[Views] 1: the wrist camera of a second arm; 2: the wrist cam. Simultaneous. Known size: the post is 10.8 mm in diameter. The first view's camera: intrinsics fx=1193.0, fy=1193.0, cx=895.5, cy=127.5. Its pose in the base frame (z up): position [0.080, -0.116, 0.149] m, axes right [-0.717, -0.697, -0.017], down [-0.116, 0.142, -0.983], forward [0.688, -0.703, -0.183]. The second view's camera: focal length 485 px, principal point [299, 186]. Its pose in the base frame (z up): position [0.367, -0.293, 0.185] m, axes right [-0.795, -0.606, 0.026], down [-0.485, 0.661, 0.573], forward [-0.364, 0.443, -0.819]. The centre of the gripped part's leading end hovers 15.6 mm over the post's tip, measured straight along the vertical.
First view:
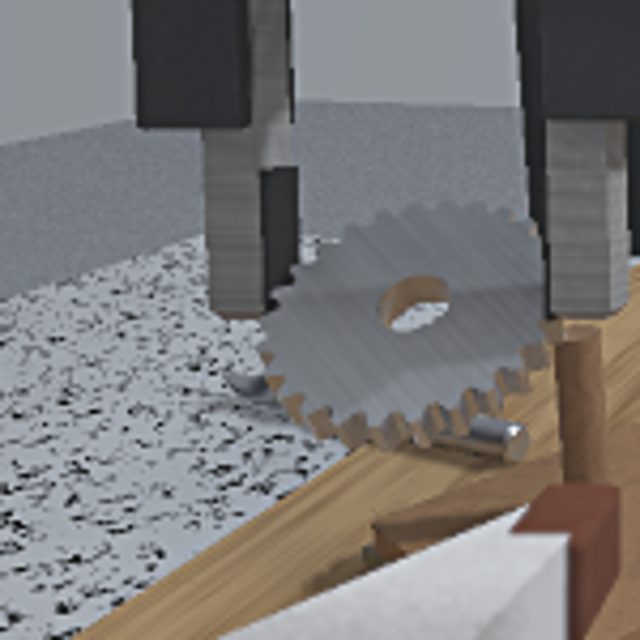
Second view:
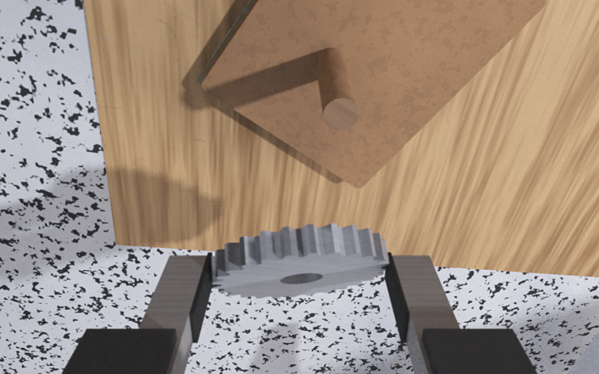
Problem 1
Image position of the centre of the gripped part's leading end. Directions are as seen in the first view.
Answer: [425, 329]
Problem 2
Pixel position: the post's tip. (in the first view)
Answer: [576, 332]
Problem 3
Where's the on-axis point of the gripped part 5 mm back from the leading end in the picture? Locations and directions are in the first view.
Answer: [418, 312]
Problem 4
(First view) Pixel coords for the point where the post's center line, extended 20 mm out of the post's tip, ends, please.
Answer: [570, 248]
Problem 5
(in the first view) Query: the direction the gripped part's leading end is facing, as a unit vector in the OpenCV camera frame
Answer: [-0.01, 0.75, 0.67]
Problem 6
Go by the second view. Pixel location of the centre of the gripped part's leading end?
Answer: [298, 253]
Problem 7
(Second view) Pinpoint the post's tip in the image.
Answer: [341, 114]
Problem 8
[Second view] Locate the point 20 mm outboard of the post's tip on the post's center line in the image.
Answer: [348, 148]
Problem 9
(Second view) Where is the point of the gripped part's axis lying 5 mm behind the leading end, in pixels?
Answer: [300, 269]
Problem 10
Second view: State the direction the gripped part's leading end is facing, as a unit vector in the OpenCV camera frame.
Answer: [-0.11, -0.91, 0.40]
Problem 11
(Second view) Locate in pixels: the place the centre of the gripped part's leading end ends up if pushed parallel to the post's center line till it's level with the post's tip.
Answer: [297, 223]
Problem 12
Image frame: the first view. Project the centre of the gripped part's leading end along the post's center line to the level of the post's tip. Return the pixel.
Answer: [432, 404]
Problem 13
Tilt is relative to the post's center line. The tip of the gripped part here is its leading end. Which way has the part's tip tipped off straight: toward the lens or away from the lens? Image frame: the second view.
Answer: Toward the lens, by 31°.
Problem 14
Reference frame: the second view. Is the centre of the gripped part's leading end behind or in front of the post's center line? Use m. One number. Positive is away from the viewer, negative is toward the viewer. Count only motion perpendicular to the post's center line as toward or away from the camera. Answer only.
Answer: 0.0399
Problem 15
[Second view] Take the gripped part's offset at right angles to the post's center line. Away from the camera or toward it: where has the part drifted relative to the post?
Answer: Away from it
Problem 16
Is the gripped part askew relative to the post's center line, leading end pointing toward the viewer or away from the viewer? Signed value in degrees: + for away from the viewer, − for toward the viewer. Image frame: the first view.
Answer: 30
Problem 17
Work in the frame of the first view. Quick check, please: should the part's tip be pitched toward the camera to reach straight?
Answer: Yes
